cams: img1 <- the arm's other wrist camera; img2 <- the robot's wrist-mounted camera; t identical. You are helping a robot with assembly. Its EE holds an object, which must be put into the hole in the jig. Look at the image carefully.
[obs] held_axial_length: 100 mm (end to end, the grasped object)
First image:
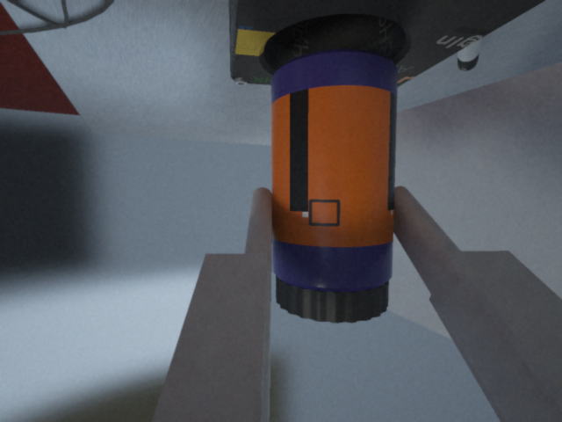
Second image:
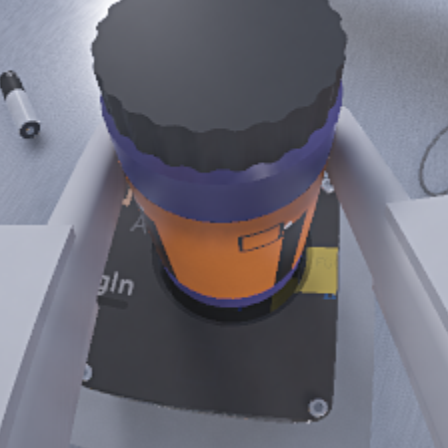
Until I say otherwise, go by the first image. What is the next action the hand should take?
It's lined up and straight, so guide it straight in.
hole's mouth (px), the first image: (331, 58)
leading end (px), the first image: (332, 76)
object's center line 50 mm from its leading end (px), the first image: (330, 190)
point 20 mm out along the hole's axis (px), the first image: (331, 105)
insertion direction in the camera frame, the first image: [-0.01, -1.00, -0.08]
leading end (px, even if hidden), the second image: (230, 240)
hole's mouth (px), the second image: (231, 247)
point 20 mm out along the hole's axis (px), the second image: (230, 226)
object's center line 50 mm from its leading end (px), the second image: (226, 169)
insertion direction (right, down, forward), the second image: [0.00, 0.65, 0.76]
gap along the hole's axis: 0.8 cm
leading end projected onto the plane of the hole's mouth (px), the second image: (231, 248)
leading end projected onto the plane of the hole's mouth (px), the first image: (332, 57)
